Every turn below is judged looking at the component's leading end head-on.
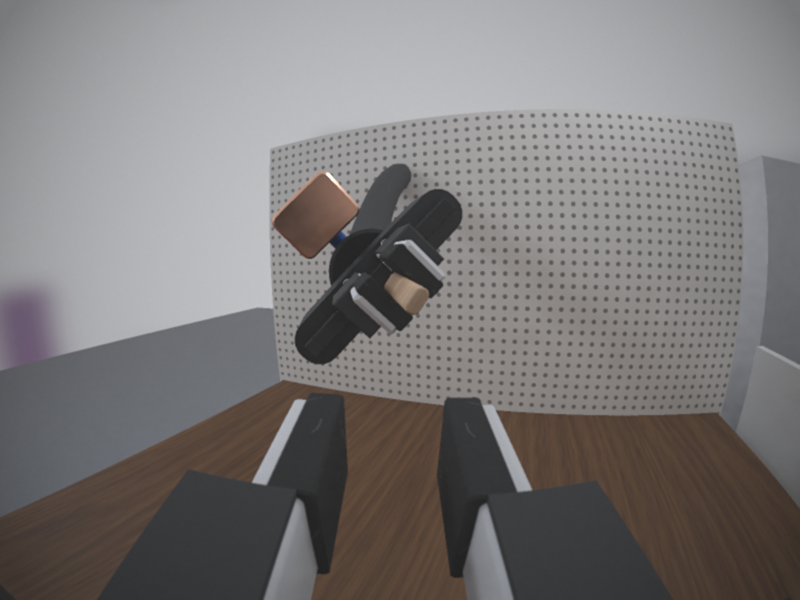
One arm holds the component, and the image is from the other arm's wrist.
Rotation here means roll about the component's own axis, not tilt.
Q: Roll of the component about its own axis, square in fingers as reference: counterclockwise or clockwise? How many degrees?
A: 11 deg counterclockwise
